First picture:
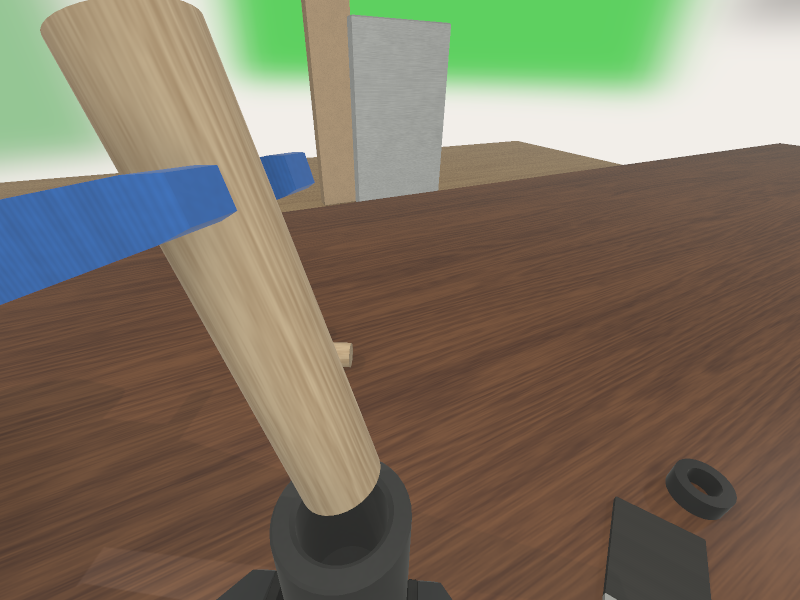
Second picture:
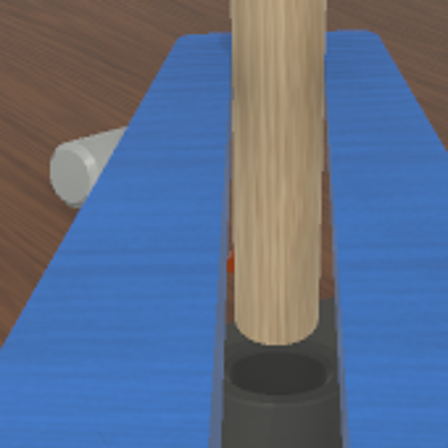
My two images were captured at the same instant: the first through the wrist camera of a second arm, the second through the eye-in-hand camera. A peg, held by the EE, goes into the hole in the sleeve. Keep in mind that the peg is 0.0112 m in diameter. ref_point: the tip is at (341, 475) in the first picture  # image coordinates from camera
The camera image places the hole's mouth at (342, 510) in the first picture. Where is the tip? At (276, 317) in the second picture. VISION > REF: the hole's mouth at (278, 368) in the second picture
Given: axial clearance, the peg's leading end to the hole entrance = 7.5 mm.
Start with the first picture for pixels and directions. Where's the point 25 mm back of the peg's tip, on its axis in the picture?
(268, 321)
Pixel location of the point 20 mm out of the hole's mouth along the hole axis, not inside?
(334, 409)
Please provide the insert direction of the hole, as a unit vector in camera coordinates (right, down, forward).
[-0.02, 0.89, 0.46]
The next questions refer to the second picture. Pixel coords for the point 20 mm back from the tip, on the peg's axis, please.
(277, 195)
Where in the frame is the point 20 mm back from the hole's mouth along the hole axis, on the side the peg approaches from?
(279, 229)
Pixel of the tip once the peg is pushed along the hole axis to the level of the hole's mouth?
(276, 368)
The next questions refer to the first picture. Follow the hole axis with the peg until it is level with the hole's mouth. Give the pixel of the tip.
(343, 509)
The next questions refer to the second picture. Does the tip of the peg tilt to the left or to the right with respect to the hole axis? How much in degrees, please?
0.0 degrees
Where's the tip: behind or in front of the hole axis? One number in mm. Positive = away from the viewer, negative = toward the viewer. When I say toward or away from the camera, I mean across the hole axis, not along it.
0
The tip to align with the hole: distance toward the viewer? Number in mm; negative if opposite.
0
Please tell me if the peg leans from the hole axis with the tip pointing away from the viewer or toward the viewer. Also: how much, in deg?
16.2 degrees away
